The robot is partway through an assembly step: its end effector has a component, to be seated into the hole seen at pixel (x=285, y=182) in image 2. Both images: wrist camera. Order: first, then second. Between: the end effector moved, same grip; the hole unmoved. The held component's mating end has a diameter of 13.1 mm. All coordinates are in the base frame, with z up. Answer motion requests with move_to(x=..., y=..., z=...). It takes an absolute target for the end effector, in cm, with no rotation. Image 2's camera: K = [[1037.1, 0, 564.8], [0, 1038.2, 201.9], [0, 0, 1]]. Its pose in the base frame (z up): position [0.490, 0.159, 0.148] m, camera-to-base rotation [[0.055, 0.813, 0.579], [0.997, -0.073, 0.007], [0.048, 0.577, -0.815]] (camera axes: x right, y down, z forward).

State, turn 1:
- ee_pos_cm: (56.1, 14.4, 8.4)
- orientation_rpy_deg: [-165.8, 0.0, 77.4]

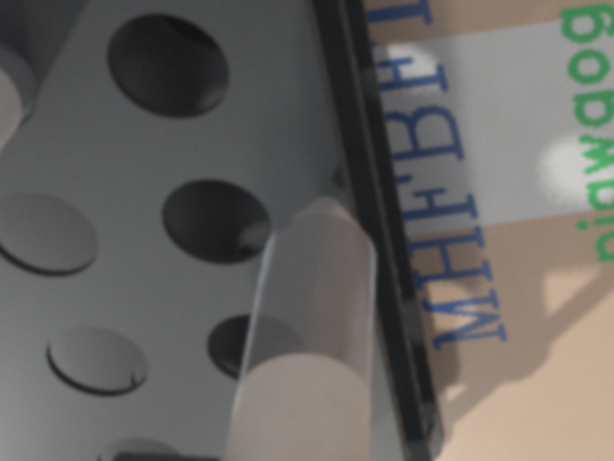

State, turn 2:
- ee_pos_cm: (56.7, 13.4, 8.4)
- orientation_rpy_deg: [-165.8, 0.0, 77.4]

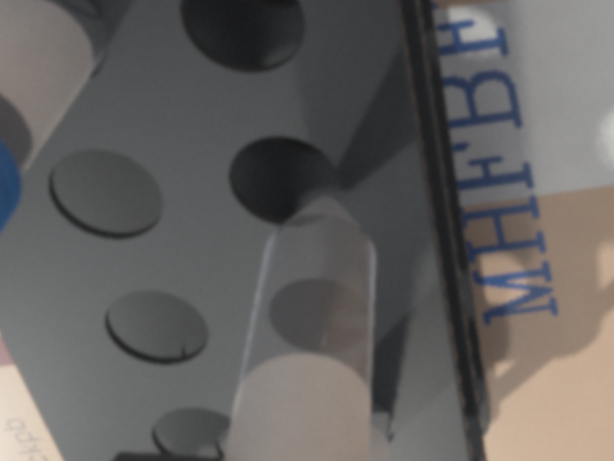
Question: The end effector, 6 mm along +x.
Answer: move_to(x=57.3, y=13.4, z=8.4)

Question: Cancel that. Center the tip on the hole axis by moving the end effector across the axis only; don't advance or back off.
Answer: move_to(x=56.4, y=12.9, z=8.4)
